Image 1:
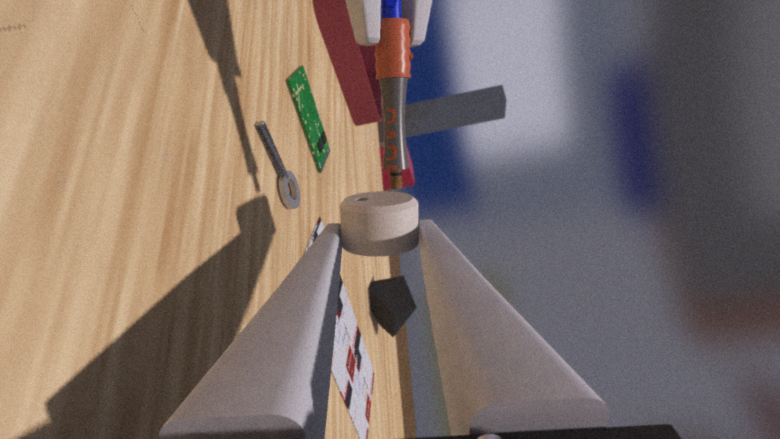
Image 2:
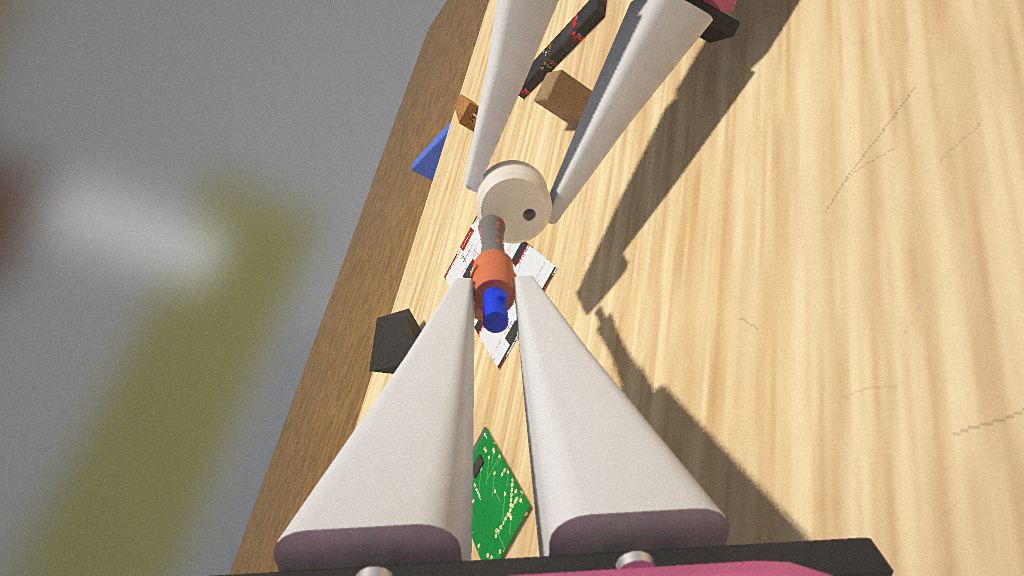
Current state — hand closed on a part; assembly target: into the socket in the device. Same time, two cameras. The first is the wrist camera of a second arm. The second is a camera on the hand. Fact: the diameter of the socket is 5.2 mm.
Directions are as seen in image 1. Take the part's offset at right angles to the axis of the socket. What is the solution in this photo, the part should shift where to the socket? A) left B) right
A
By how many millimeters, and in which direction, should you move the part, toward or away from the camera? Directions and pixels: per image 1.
7.0 mm toward the camera
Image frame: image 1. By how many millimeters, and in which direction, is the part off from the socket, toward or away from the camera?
7.0 mm away from the camera
